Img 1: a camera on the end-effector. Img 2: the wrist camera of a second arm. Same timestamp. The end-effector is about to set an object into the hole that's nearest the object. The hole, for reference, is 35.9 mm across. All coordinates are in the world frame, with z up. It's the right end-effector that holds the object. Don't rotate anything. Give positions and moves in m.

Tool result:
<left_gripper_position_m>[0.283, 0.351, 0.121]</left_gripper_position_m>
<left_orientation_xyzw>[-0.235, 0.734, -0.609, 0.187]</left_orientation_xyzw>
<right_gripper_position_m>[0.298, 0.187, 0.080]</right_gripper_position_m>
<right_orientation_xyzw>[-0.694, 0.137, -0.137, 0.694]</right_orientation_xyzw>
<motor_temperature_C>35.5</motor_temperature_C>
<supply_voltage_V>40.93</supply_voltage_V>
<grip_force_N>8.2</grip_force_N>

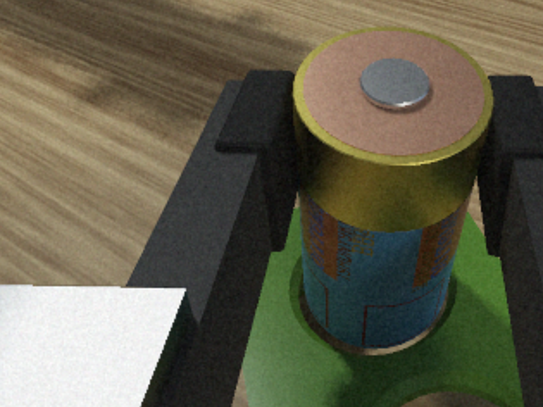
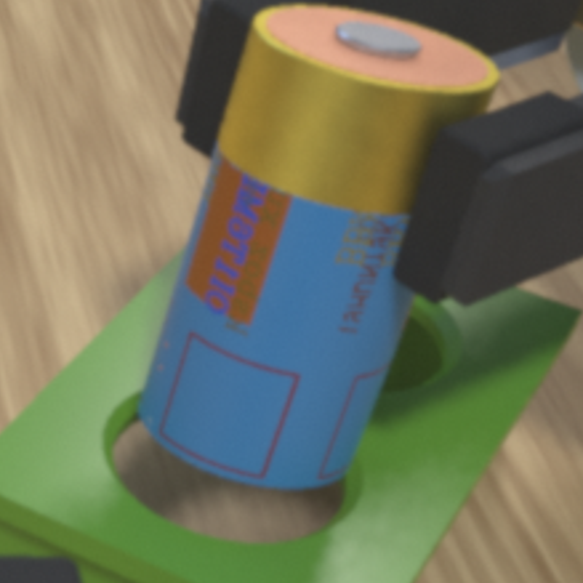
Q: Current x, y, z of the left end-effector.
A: [0.283, 0.351, 0.121]
